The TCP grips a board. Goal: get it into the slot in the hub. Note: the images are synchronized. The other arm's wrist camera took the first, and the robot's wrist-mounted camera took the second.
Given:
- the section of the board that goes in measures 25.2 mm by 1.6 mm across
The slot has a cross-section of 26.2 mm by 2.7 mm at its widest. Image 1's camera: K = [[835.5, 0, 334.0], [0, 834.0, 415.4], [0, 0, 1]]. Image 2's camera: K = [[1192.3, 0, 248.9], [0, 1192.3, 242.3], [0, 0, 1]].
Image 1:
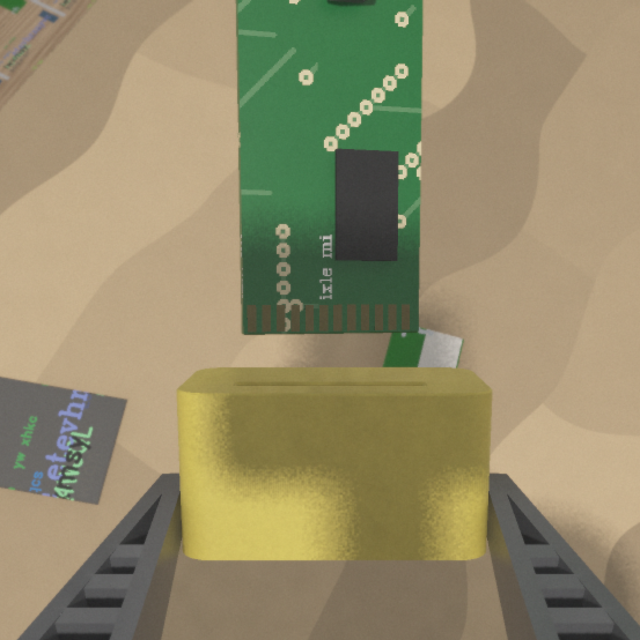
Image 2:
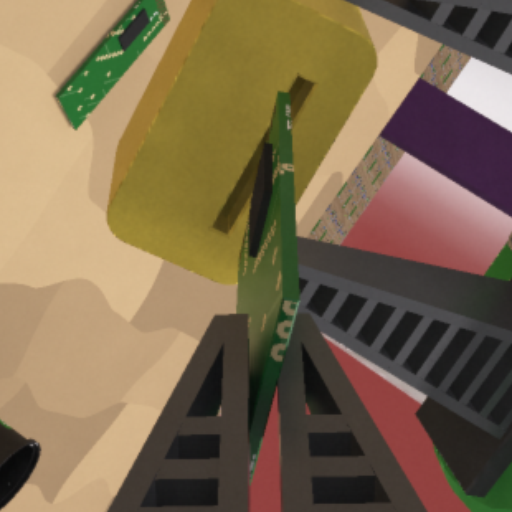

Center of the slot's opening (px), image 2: (261, 158)
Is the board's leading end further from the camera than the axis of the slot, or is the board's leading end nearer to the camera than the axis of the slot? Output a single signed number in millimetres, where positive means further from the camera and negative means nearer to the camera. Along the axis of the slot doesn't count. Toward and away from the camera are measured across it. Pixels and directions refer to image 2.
-0.4
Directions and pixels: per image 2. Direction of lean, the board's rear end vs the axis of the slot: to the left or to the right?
Left
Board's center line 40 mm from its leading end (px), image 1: (331, 30)
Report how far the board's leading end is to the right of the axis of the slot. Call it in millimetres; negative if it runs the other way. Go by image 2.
0.0
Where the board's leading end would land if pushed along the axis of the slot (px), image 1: (332, 383)
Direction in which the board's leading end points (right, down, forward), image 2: [0.01, -0.45, 0.89]
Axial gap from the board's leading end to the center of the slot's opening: 7.0 mm
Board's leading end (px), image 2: (263, 177)
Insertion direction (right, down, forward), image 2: [-0.04, -0.47, 0.88]
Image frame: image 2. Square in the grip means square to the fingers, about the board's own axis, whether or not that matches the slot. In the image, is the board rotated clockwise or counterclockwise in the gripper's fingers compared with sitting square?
clockwise
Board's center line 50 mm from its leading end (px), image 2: (261, 379)
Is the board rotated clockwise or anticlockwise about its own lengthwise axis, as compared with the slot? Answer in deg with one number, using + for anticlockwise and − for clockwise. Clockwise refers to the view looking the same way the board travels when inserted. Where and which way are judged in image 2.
+16
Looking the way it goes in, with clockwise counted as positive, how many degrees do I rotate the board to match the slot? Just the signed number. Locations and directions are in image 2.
+16
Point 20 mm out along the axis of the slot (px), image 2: (268, 223)
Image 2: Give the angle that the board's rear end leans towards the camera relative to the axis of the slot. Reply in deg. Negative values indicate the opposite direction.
+2
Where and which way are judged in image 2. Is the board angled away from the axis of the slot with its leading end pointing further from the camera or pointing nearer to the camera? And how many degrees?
Further, 2 degrees
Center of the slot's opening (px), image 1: (330, 383)
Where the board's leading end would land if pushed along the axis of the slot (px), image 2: (261, 156)
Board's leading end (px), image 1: (332, 333)
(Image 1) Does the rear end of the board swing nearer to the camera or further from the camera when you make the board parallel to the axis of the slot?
Nearer
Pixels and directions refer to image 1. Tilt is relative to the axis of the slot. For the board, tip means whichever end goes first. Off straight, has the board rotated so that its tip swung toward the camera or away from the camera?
Toward the camera
